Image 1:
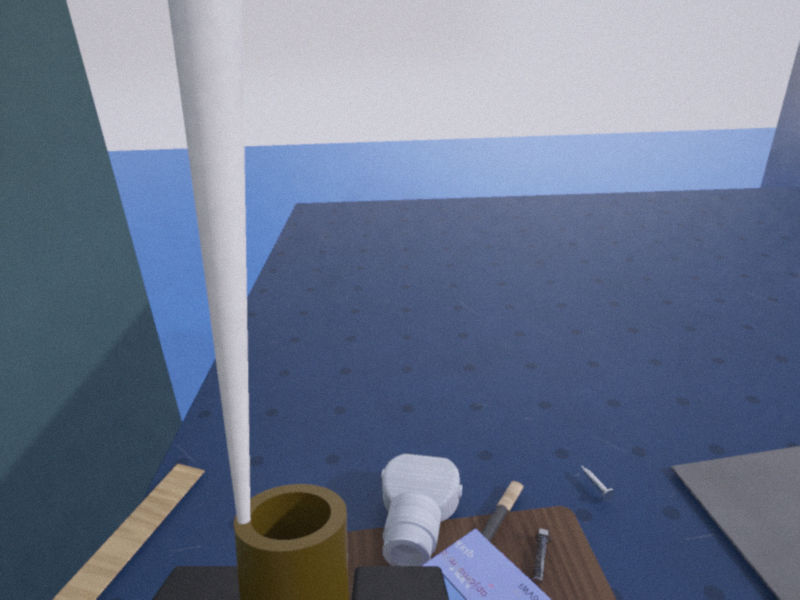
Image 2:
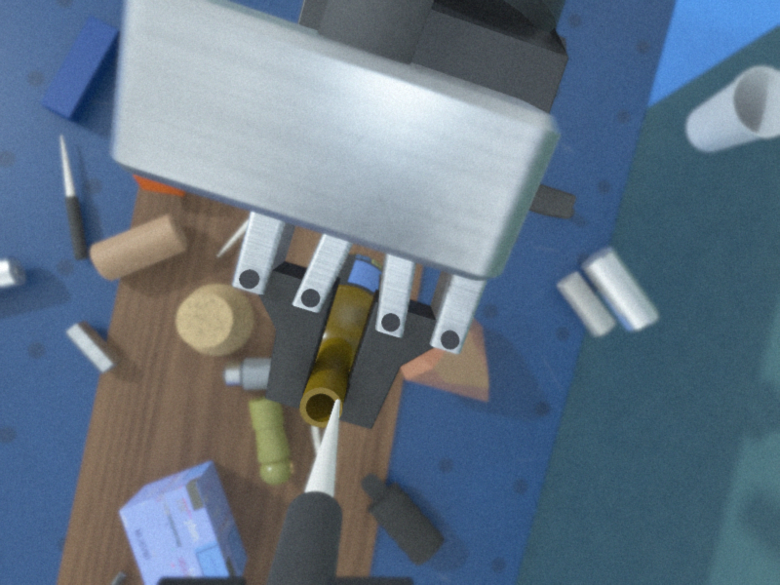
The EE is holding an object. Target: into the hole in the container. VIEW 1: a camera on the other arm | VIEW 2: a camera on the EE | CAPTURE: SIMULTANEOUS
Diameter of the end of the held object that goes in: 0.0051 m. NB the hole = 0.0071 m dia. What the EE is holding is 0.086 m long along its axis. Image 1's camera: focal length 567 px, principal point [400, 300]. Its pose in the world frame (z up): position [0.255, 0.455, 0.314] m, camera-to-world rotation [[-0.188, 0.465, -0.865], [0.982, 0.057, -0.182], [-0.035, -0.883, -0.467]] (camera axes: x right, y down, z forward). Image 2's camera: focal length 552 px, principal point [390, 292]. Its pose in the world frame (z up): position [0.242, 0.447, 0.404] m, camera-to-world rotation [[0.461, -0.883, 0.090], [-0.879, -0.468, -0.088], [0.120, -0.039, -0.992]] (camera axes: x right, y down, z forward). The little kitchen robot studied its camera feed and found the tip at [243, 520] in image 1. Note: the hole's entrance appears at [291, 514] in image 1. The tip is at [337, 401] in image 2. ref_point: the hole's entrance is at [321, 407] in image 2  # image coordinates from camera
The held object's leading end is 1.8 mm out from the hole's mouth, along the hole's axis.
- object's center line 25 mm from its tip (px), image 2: [327, 455]

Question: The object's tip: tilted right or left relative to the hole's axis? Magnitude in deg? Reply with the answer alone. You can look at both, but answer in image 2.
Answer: 0 degrees

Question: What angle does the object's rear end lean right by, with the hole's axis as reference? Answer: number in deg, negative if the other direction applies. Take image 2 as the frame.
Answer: 0
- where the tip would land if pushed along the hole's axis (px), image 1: [245, 538]
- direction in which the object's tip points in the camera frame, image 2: [-0.01, -0.20, 0.98]
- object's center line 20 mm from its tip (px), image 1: [226, 282]

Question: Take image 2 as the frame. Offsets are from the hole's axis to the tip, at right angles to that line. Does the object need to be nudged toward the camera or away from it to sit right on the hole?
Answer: Away from it

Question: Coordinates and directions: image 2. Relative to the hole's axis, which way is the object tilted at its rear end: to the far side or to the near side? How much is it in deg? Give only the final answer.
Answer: 1 degree to the far side
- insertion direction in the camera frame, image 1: [0.00, 0.97, 0.24]
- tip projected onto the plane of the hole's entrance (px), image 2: [338, 398]
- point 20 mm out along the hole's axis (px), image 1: [280, 296]

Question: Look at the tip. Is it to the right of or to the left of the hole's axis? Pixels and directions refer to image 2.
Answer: right

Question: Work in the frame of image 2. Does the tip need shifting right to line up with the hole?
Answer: no
